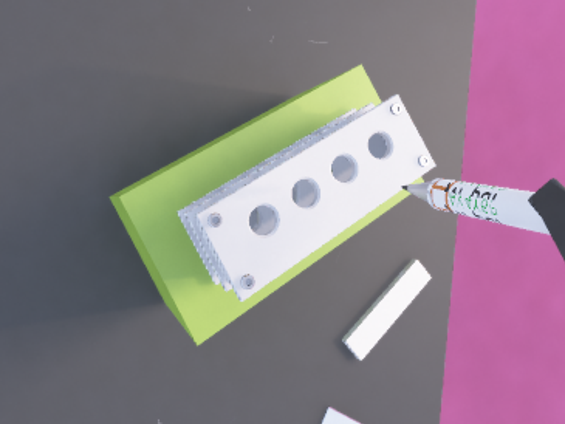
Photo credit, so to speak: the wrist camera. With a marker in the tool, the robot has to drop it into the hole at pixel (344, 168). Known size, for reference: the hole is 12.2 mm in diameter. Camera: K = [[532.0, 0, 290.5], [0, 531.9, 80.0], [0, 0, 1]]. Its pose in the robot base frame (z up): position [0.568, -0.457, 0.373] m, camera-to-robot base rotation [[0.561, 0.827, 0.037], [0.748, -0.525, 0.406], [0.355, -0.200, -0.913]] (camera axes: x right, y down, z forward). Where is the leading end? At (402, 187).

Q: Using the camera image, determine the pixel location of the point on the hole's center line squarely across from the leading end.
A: (372, 165)
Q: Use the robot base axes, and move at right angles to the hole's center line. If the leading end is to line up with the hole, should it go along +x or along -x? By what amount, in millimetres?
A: 14.9 mm -x
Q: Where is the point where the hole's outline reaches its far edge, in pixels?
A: (356, 167)
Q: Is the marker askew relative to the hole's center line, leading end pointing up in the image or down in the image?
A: up
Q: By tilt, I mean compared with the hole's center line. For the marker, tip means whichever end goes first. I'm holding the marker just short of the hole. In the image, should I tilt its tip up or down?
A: Down
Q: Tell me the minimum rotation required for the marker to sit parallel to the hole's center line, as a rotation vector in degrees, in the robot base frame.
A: [-1, -8, 0]
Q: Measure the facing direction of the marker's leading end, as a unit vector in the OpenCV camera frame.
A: [-0.41, 0.07, 0.91]
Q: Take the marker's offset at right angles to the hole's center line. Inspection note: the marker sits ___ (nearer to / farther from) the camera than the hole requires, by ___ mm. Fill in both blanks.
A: Farther from, 13.1 mm
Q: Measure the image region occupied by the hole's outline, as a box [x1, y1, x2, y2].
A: [332, 154, 356, 182]
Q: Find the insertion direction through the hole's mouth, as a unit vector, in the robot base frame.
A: [0.00, 0.00, -1.00]
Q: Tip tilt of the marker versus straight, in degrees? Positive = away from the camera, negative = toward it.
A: -3°
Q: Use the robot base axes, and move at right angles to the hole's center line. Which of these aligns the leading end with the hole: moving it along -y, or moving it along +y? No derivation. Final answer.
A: -y
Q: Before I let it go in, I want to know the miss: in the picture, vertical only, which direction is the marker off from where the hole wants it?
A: Down
